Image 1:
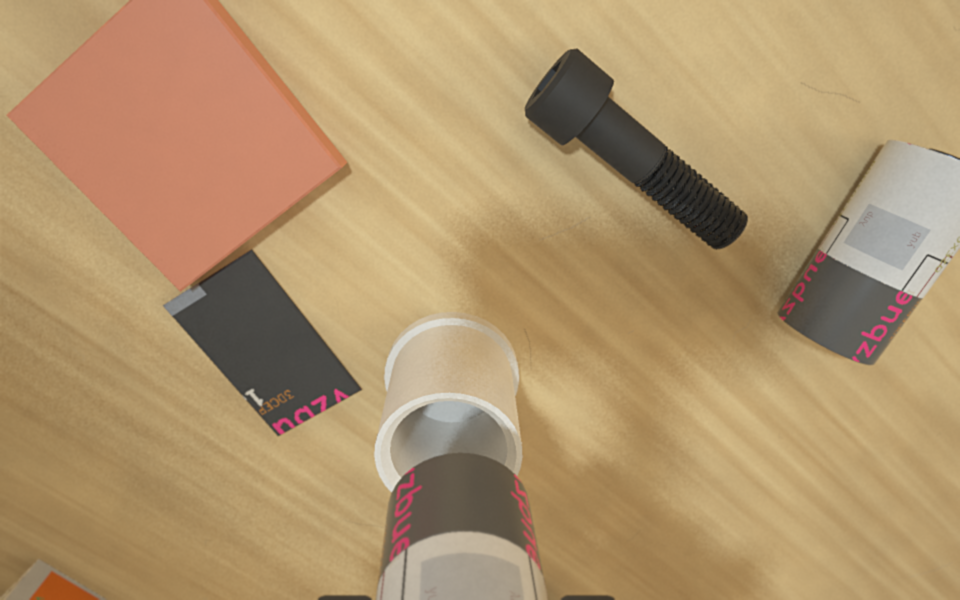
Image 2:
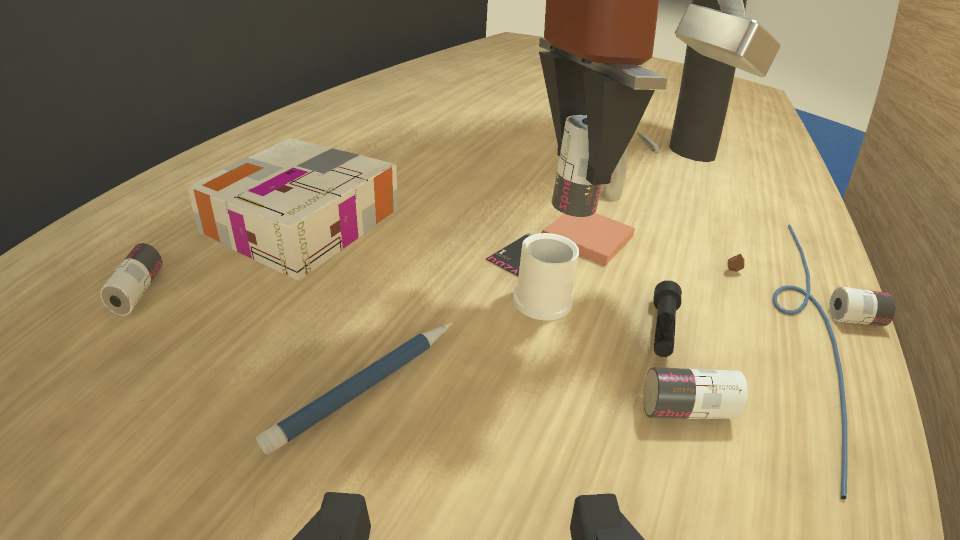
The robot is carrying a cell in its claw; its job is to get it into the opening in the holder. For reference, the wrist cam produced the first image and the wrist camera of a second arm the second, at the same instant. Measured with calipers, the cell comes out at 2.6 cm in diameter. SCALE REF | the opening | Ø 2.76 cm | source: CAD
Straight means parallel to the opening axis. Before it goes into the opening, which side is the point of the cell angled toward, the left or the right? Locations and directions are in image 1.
It's angled toward the left.
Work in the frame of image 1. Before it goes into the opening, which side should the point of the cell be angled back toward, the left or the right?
It should be angled back toward the right.
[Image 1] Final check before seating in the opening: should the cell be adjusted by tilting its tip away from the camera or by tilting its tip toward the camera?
It should be adjusted by tilting its tip 2° toward the camera.
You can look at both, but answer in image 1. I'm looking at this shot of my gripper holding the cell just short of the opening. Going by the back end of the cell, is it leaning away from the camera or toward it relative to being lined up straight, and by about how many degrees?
Toward the camera, 2°
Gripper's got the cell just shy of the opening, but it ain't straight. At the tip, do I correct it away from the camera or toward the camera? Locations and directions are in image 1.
Toward
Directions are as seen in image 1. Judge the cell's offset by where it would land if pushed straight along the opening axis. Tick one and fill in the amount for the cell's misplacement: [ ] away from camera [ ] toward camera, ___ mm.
Toward camera, 9 mm
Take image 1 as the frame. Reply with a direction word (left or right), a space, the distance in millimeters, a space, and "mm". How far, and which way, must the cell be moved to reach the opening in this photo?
left 2 mm
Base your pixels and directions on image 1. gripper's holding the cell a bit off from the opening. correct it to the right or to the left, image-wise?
to the left
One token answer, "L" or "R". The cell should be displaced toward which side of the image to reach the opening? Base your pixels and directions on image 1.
L
